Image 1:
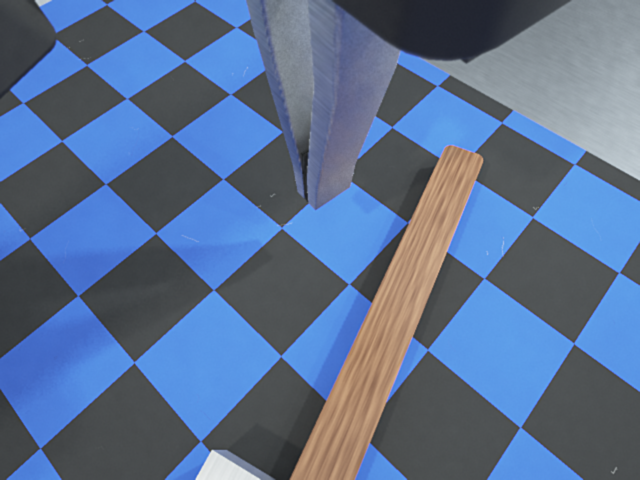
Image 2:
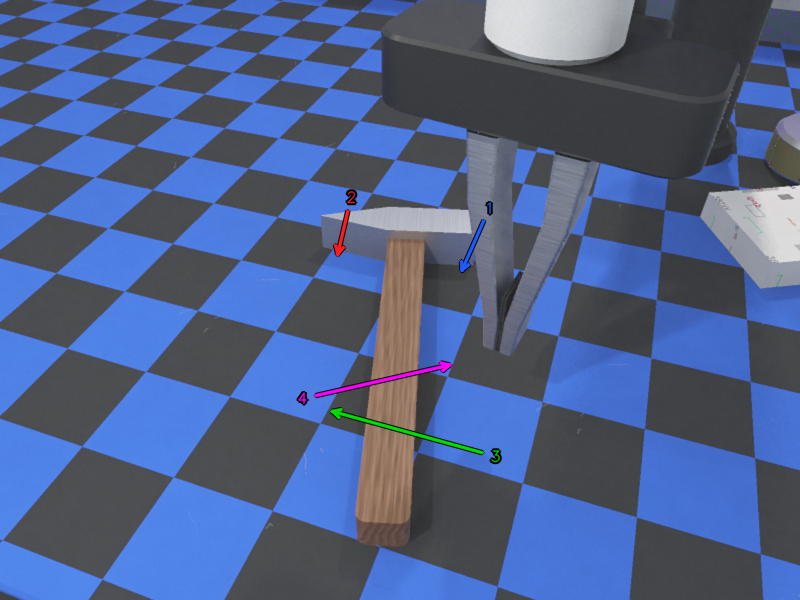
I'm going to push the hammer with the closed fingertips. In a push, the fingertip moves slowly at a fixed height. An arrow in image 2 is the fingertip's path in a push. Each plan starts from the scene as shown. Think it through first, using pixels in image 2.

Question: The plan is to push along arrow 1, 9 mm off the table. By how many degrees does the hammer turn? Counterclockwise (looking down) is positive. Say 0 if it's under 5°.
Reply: Center of mass: [411, 247]
Path: [483, 220] to [461, 270]
Looking along the push, its line passes 39 mm left of the center of mass.
Pushing on the left turns it clockwise.
Answer: -43

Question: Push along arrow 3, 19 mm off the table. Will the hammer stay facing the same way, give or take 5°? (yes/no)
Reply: Center of mass: [411, 247]
Path: [482, 452] to [332, 411]
Looking along the push, its line passes 157 mm left of the center of mass.
Pushing on the left turns it clockwise.
Answer: no
